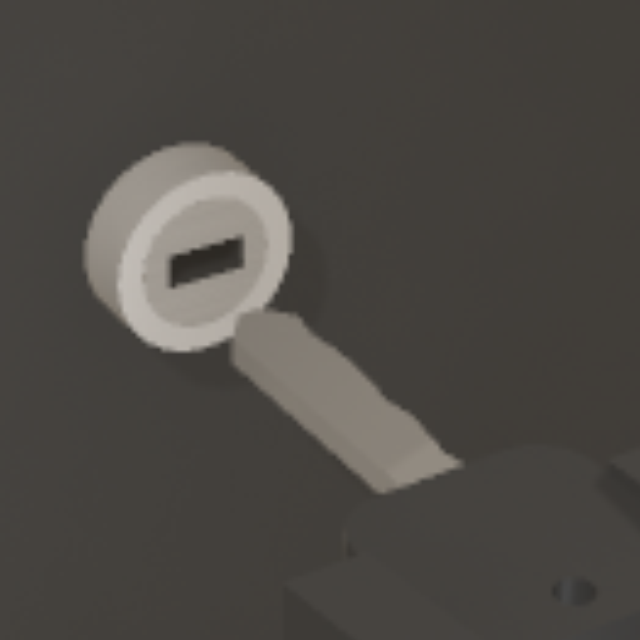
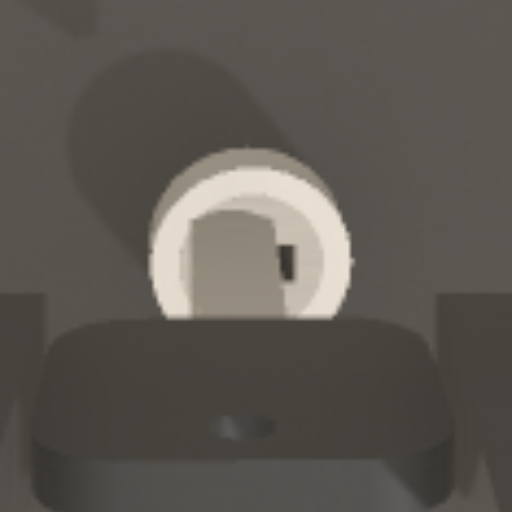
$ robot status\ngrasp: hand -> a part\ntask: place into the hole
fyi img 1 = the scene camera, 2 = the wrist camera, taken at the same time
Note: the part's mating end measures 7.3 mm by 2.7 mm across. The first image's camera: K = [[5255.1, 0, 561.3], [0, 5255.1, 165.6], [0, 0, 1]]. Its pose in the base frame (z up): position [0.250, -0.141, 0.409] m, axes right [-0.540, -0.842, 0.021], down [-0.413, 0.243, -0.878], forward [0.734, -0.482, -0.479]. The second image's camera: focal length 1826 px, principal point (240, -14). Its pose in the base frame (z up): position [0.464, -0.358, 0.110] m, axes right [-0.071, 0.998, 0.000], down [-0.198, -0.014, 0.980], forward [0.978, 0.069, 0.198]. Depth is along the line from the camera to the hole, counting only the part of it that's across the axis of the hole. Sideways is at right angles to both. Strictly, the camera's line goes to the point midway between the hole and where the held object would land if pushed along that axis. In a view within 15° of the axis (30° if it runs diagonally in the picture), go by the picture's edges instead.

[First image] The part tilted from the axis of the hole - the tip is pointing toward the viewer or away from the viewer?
toward

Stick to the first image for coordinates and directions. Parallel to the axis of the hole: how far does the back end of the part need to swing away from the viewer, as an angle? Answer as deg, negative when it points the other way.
-5

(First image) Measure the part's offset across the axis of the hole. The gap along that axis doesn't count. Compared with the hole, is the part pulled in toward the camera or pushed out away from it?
Pushed out

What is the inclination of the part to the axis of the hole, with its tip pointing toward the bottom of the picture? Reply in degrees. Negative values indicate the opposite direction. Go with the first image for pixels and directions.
0

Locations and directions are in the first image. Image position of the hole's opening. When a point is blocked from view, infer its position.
(205, 262)

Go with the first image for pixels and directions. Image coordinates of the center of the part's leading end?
(247, 323)

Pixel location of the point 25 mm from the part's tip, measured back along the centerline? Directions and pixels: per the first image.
(398, 455)

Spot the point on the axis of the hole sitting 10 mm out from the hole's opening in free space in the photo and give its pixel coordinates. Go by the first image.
(259, 308)

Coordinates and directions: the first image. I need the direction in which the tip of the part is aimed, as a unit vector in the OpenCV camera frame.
[-0.58, -0.45, 0.68]

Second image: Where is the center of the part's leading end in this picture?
(231, 225)

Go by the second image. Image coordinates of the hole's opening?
(251, 264)

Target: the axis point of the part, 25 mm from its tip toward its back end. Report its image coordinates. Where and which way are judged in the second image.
(235, 314)

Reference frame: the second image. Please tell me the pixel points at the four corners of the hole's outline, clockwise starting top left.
(207, 247), (295, 245), (294, 281), (208, 283)

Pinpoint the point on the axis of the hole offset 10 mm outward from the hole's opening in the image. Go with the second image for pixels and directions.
(260, 304)

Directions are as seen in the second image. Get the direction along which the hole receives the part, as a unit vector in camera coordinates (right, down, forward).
[-0.07, -0.20, 0.98]

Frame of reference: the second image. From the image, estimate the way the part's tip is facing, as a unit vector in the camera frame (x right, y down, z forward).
[-0.02, -0.14, 0.99]

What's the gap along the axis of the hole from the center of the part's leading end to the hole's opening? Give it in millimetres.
4 mm

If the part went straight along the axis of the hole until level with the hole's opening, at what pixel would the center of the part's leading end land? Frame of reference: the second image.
(228, 210)

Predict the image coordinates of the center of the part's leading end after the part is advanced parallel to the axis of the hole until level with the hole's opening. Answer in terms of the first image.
(226, 304)
